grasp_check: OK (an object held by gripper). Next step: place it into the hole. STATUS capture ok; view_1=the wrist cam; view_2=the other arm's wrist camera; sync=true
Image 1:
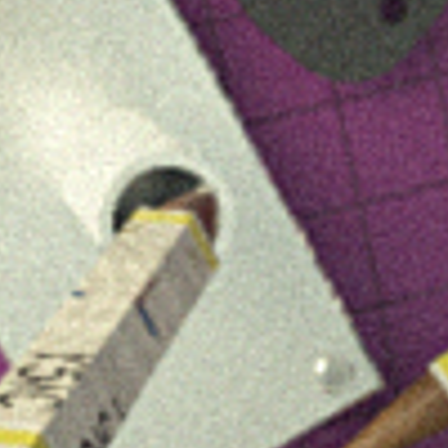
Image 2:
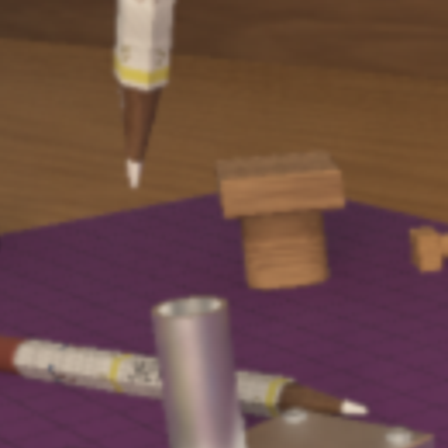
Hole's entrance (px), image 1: (167, 220)
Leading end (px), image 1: (213, 188)
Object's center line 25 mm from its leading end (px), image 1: (161, 263)
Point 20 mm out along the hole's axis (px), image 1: (200, 255)
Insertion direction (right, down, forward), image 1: [0.00, -0.23, 0.97]
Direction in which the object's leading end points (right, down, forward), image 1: [0.36, -0.32, 0.88]
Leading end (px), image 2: (133, 185)
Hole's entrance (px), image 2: (189, 307)
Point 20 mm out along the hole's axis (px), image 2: (177, 210)
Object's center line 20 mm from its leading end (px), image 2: (139, 92)
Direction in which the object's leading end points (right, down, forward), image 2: [-0.22, 0.79, 0.58]
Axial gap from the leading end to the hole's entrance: 25.9 mm
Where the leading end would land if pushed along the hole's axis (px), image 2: (151, 313)
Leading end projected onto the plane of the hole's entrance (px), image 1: (168, 150)
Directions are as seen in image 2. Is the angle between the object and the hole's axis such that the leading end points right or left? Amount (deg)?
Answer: 10 degrees left
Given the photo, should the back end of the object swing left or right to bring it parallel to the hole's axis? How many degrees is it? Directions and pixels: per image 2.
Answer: 10 degrees left
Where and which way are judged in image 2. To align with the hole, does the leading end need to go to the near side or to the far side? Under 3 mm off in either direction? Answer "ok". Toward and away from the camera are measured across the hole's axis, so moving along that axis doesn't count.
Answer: ok
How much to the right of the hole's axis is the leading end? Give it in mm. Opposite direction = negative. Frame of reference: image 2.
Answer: -7.6
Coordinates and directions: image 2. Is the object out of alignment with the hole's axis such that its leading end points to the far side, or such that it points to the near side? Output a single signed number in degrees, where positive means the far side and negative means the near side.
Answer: 19
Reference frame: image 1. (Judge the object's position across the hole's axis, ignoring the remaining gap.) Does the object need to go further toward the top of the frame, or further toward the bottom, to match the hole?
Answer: Further toward the bottom
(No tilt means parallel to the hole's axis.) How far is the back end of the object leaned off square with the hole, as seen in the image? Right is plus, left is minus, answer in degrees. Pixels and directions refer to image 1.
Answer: -21°
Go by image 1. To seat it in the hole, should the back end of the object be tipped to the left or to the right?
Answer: right
